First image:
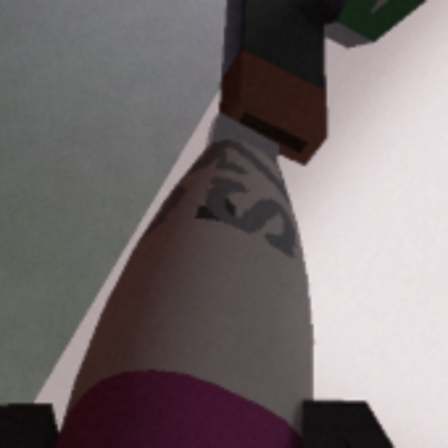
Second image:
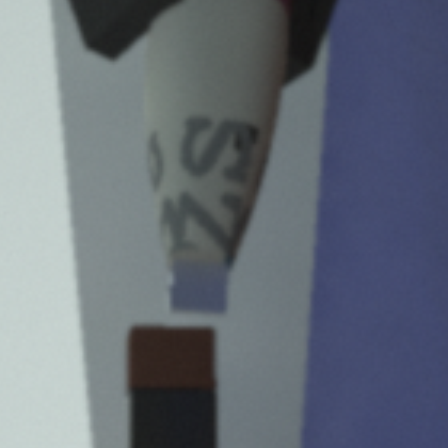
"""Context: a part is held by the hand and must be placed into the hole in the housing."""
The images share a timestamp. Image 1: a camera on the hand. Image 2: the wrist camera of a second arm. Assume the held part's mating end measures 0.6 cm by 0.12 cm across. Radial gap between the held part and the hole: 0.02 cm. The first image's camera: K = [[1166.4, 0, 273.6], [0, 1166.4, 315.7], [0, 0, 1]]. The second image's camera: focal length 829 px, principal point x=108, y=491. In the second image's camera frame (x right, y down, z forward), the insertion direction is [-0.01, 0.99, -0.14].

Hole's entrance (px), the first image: x=273, y=133
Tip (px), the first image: x=246, y=133
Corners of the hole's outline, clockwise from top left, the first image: x=245, y=111, x=309, y=142, x=300, y=154, x=236, y=123
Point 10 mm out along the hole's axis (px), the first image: x=272, y=210
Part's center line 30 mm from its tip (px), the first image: x=191, y=411
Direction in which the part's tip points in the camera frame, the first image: [0.10, -0.72, 0.69]
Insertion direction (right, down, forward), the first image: [0.01, -0.72, 0.69]
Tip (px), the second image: x=196, y=313
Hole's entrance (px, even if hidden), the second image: x=170, y=330
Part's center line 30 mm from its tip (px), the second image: x=214, y=59
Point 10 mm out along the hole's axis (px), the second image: x=170, y=239
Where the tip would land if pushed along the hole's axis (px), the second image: x=196, y=331
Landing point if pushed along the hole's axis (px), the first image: x=246, y=119
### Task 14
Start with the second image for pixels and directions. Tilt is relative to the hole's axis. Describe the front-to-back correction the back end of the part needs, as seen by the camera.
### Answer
Leaning toward the camera
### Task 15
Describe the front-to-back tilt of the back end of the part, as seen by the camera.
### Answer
Leaning away from the camera
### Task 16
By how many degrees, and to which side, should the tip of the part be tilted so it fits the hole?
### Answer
4.3° to the right
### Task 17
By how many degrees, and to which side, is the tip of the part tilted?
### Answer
4.3° to the left
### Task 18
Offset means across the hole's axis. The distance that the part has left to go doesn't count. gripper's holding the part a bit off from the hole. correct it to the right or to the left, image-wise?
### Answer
to the left
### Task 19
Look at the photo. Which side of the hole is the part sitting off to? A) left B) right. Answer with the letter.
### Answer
B
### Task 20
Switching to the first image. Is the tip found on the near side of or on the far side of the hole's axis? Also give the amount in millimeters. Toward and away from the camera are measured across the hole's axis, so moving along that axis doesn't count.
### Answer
Near side, 1 mm
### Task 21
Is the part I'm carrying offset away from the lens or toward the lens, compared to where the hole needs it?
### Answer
It's offset toward the lens.
